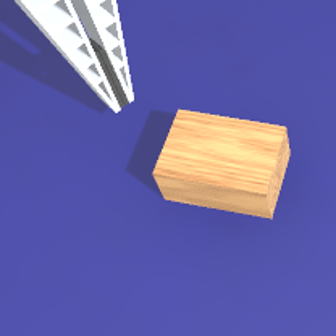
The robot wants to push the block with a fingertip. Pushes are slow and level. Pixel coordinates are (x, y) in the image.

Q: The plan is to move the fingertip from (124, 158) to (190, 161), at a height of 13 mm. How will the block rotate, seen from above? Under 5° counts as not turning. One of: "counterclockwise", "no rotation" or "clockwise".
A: no rotation
